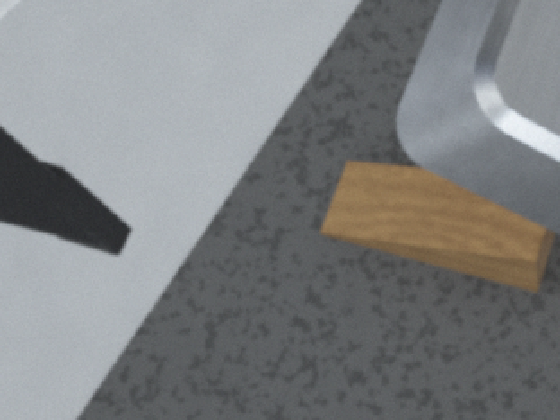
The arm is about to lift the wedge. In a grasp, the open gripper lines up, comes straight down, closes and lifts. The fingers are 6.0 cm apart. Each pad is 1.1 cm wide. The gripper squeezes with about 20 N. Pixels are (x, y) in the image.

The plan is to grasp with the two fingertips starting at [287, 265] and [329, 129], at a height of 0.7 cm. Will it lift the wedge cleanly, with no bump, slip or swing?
No.
